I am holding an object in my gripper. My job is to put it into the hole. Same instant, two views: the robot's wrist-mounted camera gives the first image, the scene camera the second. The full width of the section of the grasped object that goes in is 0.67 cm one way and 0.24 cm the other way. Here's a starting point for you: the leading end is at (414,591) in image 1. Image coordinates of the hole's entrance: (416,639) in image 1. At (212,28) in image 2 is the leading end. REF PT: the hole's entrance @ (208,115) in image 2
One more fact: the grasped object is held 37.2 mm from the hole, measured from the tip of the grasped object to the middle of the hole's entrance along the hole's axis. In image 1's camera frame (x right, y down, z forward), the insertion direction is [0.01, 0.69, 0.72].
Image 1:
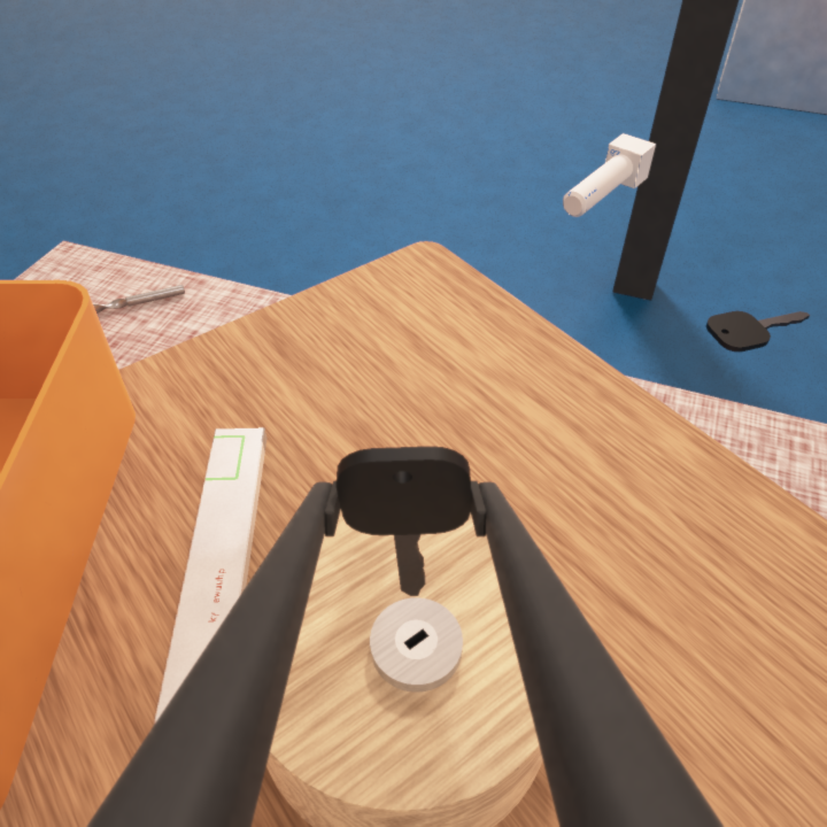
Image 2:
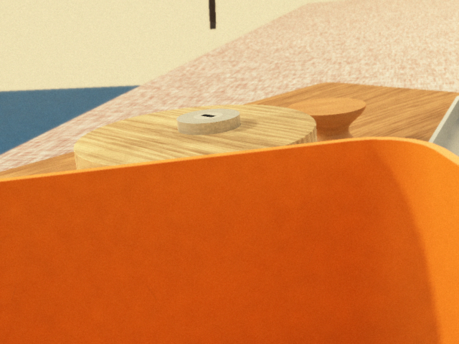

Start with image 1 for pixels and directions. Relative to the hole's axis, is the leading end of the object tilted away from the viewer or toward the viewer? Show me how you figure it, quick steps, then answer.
Leading end at (414,591)
50 mm back along its center line: (403,478)
If it were straight, that would be at (415,467)
The difference has a component of 10.4 px toward the viewer
At about 3.74 px/mm, that's 10.4 / 3.74 = 2.8 mm
Its top leans asin(2.8 / 50) = 3° that way, so its leading end points away from the viewer
Final answer: Away
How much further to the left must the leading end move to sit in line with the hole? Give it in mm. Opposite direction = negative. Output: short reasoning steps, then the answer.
Leading end at (414,591), hole at (416,639)
Gap along the axis ≈ 37.2 mm
Pushed straight in, it lands at (414,657)
Its miss has a component of 1.9 px to the left
Scale that way ≈ 3.37 px/mm
Offset = 1.9 / 3.37 = 0.6 mm
Final answer: -0.6
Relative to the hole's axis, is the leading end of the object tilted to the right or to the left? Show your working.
Leading end at (414,591)
50 mm back along its center line: (403,478)
If it were straight, that would be at (415,467)
The difference has a component of 11.6 px to the left
At about 4.82 px/mm, that's 11.6 / 4.82 = 2.4 mm
Its top leans asin(2.4 / 50) = 3° that way, so its leading end points to the right
Final answer: Right
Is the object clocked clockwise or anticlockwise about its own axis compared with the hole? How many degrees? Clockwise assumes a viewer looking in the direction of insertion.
Clockwise, 37 degrees
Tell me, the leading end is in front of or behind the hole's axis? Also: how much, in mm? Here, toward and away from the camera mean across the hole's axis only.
In front, 5.7 mm
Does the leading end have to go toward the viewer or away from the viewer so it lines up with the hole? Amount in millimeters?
Away, 5.7 mm
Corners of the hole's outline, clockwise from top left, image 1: (403,642), (422,628), (429,636), (409,650)
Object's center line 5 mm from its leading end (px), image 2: (212,16)
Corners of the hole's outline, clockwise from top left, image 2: (199,115), (205,114), (216,115), (211,117)
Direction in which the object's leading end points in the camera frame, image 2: [0.03, 0.94, 0.33]
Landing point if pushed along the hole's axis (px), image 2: (221,114)
